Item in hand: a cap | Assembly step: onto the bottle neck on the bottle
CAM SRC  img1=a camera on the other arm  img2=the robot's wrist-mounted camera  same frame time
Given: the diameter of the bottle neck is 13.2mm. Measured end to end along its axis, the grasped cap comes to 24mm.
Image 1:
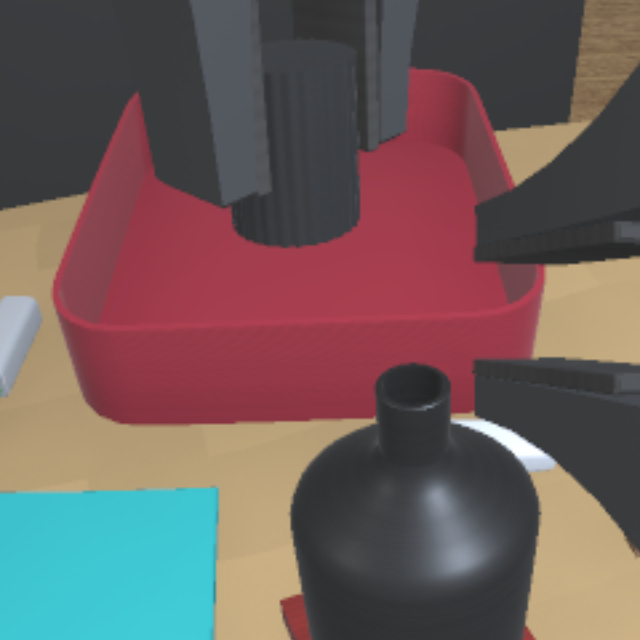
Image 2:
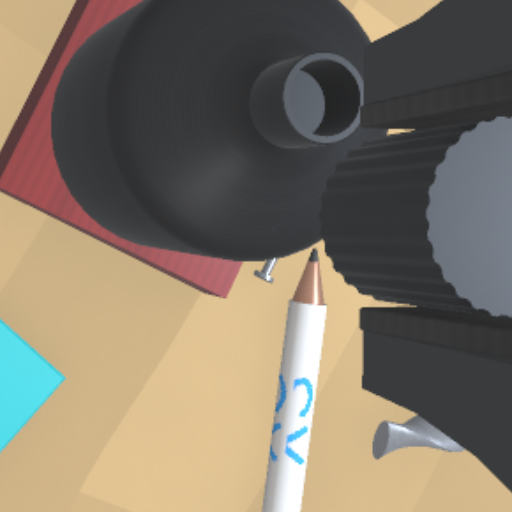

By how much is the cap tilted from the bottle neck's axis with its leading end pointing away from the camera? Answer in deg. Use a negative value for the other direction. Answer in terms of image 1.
-1

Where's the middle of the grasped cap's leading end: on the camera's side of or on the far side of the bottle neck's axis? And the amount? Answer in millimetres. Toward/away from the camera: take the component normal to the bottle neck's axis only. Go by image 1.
camera's side, 7 mm

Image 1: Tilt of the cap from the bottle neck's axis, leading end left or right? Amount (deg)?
left, 1°

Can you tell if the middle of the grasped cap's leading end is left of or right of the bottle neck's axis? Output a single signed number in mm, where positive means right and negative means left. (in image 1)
-17
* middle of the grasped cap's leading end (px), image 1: (296, 218)
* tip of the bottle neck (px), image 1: (412, 384)
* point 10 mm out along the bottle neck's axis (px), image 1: (411, 337)
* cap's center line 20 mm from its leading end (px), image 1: (287, 83)
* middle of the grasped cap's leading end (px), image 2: (396, 218)
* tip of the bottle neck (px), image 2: (325, 97)
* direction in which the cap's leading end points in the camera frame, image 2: [-0.34, 0.00, 0.94]
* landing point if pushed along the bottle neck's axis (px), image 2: (276, 213)
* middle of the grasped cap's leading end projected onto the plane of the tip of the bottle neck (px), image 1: (317, 415)

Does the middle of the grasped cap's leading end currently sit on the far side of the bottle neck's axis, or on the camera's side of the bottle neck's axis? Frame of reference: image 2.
camera's side

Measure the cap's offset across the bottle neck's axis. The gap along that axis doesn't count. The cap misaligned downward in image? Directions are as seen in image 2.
Yes

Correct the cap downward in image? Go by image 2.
No
